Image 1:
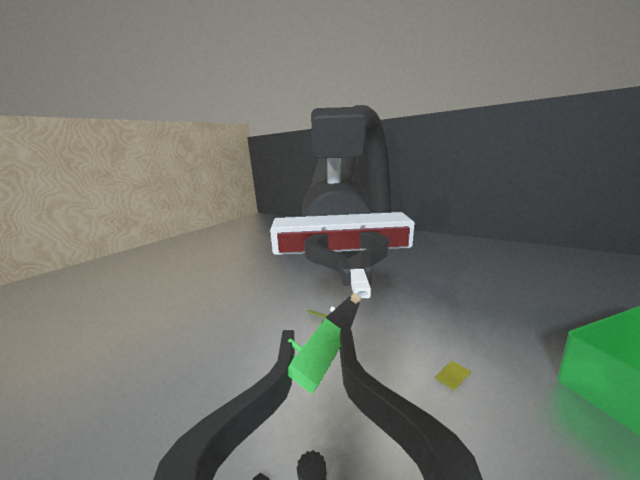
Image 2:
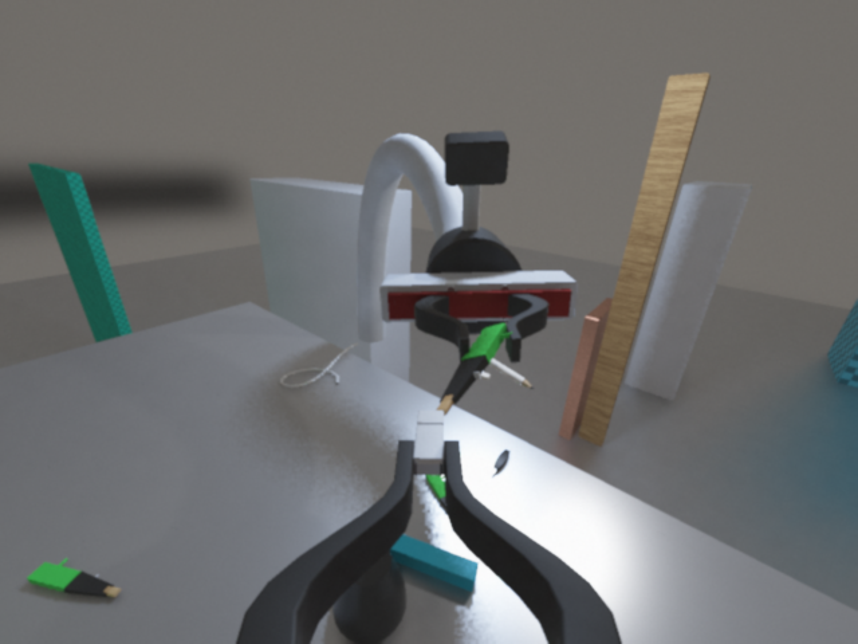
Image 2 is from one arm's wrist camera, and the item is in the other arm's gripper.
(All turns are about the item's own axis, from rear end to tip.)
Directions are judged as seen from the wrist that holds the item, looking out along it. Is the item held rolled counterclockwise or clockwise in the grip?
clockwise
